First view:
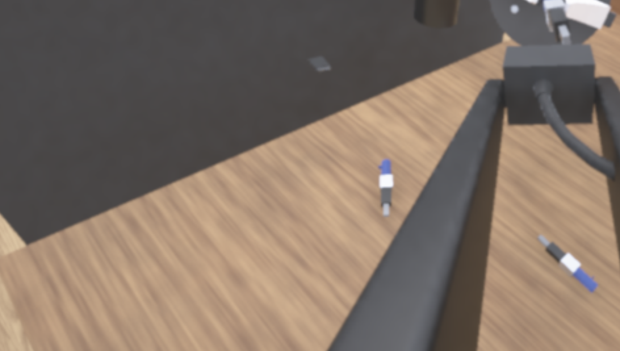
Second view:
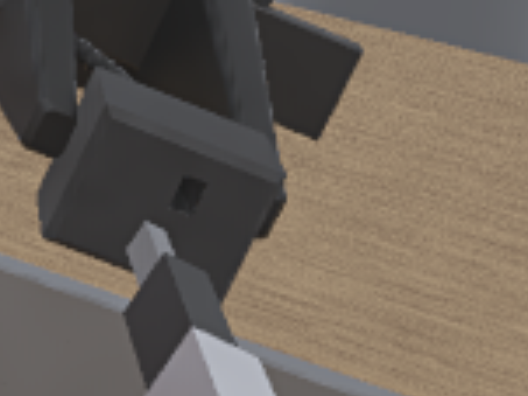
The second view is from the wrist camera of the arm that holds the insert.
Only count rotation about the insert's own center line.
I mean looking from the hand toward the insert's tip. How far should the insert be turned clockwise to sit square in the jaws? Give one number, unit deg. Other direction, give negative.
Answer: -32
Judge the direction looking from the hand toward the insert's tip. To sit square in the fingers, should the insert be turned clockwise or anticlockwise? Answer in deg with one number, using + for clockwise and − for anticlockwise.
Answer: -32
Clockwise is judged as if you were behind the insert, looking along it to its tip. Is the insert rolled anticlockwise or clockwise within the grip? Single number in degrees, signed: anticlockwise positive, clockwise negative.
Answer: -32
